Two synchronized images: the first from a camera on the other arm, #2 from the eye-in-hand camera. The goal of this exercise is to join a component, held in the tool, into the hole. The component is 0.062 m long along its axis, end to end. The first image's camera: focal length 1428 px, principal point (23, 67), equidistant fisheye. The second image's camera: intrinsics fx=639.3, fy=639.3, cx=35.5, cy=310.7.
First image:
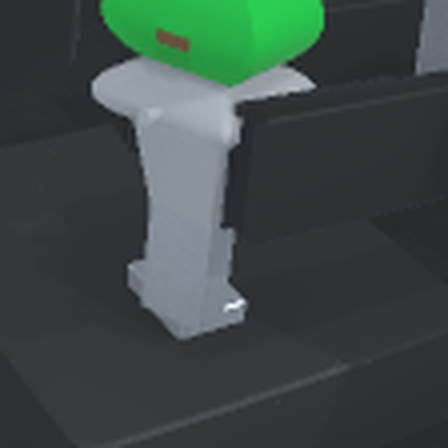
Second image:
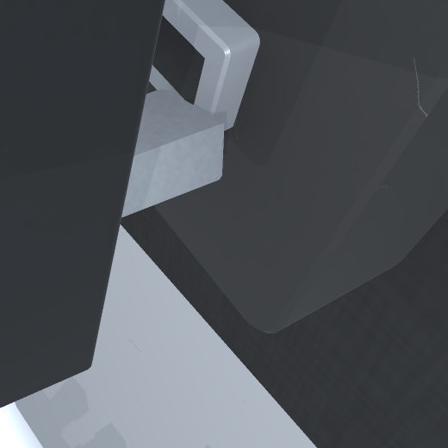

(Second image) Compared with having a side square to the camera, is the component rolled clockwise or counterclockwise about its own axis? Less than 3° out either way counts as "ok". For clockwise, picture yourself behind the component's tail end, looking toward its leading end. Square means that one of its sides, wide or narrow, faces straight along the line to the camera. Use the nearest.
clockwise

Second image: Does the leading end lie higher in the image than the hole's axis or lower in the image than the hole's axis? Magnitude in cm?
lower, 0.98 cm

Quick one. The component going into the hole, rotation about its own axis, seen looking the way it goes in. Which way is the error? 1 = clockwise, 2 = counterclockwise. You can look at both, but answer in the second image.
2

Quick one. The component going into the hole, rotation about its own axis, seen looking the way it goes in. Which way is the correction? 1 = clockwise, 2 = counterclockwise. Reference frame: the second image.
1

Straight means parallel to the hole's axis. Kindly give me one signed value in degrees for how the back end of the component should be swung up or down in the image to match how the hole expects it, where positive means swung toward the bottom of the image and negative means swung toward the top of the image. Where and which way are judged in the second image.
+5°

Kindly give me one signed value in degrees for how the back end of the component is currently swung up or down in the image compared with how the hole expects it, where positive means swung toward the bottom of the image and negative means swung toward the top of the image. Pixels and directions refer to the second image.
-5°

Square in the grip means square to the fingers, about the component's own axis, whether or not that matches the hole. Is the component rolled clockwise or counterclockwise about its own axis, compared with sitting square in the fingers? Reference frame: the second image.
counterclockwise
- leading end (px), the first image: (182, 311)
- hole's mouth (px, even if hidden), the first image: (186, 281)
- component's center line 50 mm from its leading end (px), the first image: (210, 35)
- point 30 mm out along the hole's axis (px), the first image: (201, 132)
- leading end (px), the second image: (193, 131)
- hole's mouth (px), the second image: (166, 51)
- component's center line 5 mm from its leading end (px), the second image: (157, 144)
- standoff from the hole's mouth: 0.06 cm
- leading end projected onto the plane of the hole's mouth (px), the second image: (197, 129)
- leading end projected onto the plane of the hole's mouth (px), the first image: (182, 314)

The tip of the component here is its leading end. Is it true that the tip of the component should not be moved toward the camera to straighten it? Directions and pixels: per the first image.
Yes

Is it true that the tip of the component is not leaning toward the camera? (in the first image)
No
